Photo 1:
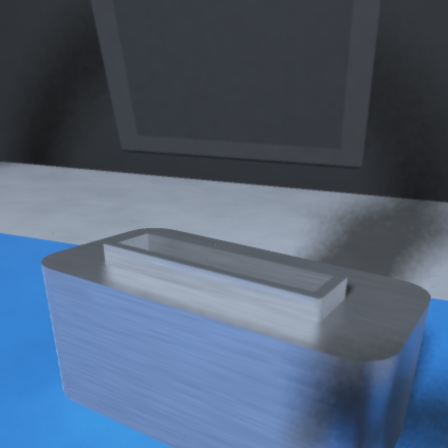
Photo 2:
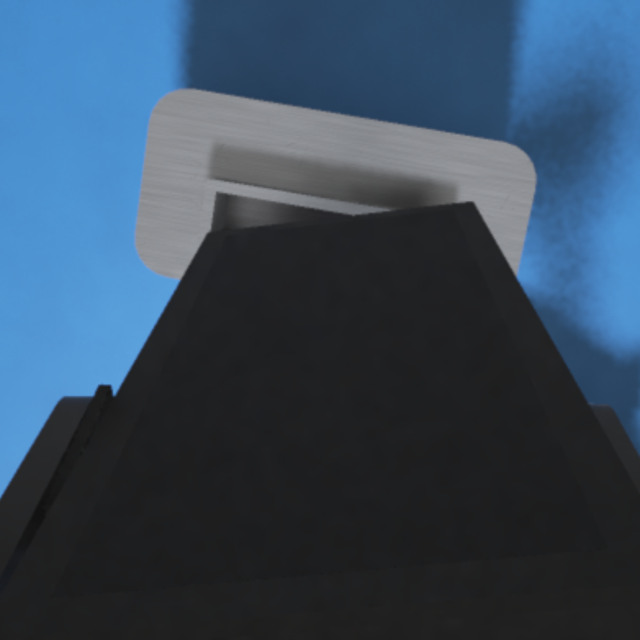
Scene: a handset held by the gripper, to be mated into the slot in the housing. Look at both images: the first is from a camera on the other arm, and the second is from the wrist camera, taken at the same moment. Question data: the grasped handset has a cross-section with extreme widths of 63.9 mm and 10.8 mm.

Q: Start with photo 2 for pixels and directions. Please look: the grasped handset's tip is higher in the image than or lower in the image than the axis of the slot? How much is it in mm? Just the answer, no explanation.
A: 3.6 mm higher
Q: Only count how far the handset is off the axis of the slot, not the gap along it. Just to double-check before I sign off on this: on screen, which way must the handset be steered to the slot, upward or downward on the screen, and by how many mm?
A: Downward, 3.6 mm
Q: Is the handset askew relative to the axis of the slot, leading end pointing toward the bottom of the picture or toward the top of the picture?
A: up
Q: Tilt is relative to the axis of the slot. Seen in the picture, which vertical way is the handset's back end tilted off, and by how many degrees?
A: Down, 13°
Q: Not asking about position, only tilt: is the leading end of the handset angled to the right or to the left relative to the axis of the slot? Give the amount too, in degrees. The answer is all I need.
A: 1 degree left
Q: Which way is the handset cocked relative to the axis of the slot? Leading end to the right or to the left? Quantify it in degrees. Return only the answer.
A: 1 degree left
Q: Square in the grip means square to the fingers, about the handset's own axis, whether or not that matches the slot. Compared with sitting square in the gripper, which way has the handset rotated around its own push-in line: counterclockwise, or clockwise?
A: It has rotated counterclockwise, by 8 degrees.
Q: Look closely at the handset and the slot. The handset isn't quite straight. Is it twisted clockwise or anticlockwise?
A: anticlockwise
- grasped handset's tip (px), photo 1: [242, 154]
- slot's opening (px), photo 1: [219, 258]
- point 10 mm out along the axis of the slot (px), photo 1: [219, 224]
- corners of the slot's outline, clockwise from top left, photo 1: [117, 242], [147, 233], [333, 276], [313, 292]
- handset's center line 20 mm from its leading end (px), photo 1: [238, 71]
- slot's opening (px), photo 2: [326, 234]
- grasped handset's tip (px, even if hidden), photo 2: [341, 236]
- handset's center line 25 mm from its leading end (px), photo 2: [340, 279]
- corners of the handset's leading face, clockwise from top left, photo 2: [213, 234], [468, 204], [470, 238], [220, 267]
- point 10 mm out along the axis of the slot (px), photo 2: [325, 239]
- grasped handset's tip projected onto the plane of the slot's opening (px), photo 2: [344, 221]
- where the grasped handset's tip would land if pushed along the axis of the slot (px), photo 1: [239, 257]
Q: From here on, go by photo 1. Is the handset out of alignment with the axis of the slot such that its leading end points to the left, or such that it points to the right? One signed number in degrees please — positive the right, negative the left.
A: 4
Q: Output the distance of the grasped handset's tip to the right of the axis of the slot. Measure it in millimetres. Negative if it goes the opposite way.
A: 6.1
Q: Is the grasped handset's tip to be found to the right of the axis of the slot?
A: yes
